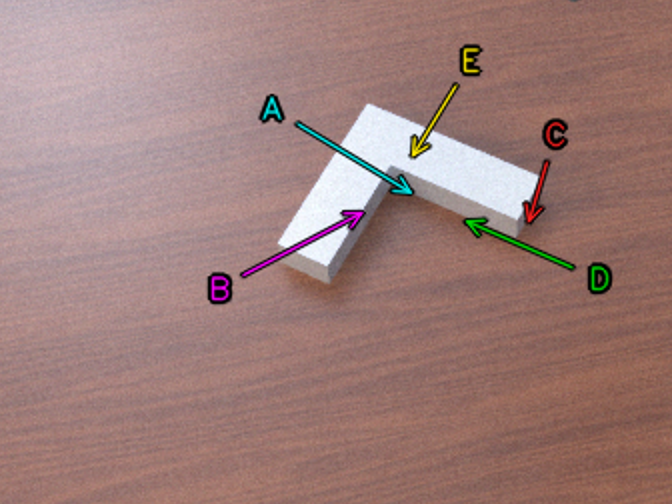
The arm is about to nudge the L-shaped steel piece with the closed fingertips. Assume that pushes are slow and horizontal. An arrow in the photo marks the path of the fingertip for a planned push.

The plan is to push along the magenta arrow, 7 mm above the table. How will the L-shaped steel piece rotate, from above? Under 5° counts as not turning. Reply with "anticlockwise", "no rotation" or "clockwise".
no rotation
